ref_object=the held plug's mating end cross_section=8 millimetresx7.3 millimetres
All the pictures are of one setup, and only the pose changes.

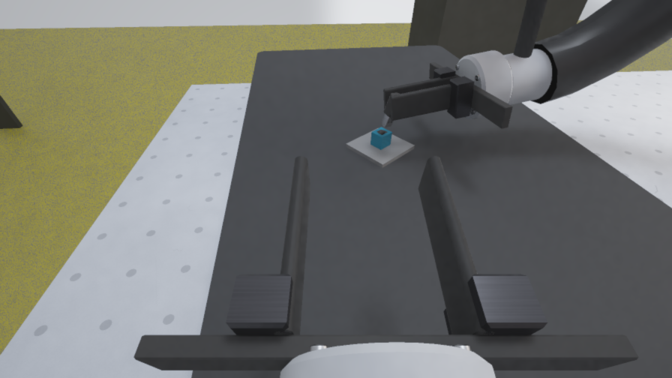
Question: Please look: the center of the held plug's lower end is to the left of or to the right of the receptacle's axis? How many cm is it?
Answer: right, 0.26 cm

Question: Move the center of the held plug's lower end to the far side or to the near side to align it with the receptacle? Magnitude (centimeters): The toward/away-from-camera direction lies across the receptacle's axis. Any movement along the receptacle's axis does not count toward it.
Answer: far side, 0.33 cm

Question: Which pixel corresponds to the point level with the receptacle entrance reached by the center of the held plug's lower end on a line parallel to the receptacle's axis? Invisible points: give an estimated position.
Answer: (384, 134)

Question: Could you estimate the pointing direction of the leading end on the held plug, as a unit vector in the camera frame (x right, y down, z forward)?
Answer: [-0.25, 0.68, 0.69]

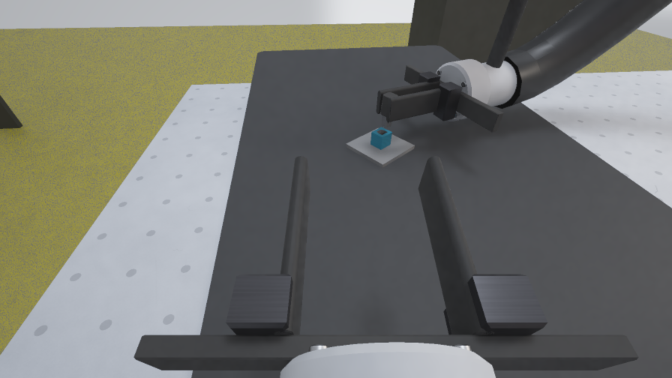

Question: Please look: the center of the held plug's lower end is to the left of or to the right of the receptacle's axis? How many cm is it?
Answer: right, 0.28 cm

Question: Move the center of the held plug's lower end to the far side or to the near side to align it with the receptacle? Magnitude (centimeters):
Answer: far side, 0.20 cm

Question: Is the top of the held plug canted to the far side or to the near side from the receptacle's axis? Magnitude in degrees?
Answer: near side, 1°

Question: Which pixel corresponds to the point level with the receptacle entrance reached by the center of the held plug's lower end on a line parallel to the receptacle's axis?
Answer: (384, 133)

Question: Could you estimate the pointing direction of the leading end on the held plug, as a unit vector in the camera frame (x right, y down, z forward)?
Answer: [-0.04, 0.75, 0.66]

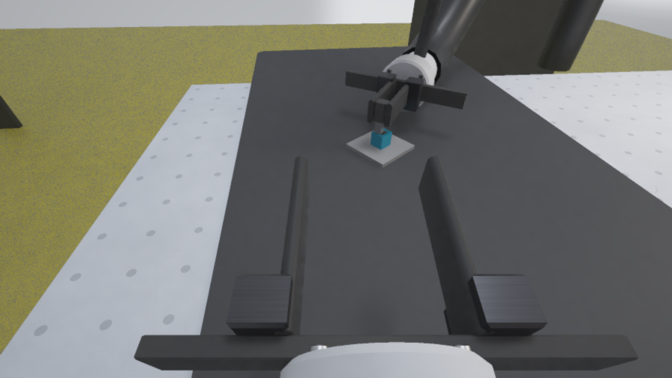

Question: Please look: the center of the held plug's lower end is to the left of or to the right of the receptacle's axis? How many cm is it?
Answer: left, 0.34 cm

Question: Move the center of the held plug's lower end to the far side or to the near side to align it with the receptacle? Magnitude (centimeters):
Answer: far side, 0.40 cm

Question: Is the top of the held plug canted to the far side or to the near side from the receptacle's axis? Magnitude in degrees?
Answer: far side, 2°

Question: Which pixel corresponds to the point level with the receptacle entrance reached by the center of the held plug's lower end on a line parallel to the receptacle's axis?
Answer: (378, 133)

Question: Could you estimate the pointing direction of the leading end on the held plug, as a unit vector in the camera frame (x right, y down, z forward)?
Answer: [-0.05, 0.78, 0.62]

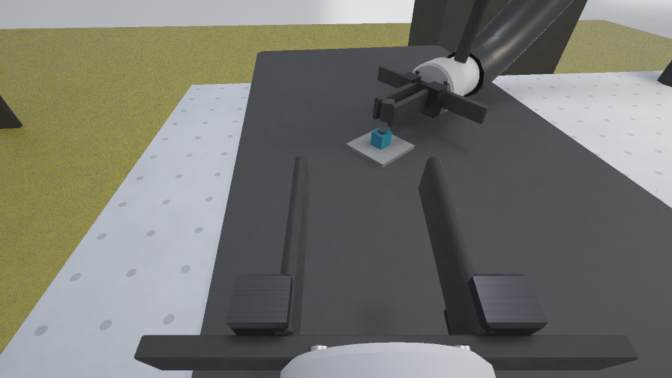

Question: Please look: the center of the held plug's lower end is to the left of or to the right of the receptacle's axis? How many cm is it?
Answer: right, 0.24 cm

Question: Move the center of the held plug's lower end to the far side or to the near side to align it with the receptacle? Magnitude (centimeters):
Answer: near side, 0.30 cm

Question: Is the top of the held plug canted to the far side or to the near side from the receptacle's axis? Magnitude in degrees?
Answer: 0°

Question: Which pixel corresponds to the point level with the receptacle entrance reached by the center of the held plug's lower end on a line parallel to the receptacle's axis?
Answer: (384, 130)

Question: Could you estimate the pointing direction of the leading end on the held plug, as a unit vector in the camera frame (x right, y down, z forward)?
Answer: [0.00, 0.76, 0.65]

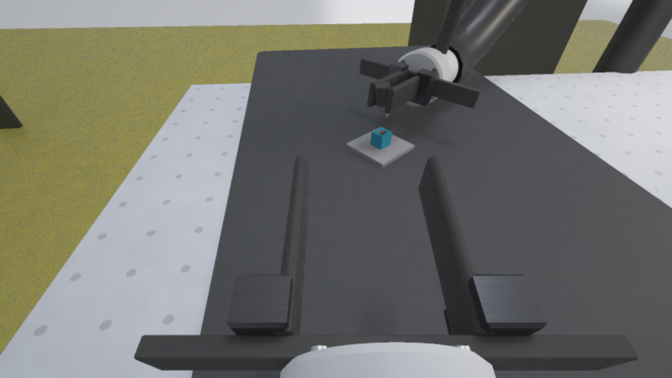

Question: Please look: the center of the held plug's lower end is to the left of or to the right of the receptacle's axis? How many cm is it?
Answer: right, 0.06 cm

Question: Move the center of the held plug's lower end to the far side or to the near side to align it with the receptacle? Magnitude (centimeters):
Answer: far side, 0.11 cm

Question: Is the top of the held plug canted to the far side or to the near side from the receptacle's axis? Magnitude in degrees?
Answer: near side, 7°

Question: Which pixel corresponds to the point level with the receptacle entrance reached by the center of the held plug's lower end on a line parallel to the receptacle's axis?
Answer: (382, 132)

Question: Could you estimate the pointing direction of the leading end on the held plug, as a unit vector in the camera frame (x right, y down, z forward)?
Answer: [0.17, 0.69, 0.70]

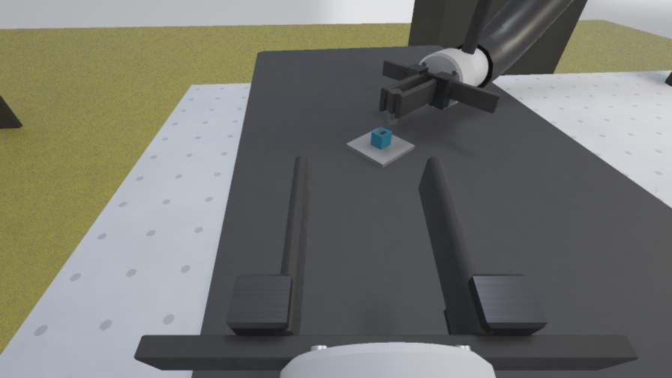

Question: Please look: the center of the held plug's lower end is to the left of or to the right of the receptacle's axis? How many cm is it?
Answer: right, 0.78 cm

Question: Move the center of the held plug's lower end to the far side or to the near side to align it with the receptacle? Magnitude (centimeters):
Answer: far side, 0.19 cm

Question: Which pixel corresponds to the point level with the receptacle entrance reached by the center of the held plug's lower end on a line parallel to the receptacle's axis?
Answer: (389, 133)

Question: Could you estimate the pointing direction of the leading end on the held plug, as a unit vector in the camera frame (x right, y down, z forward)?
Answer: [0.00, 0.76, 0.65]
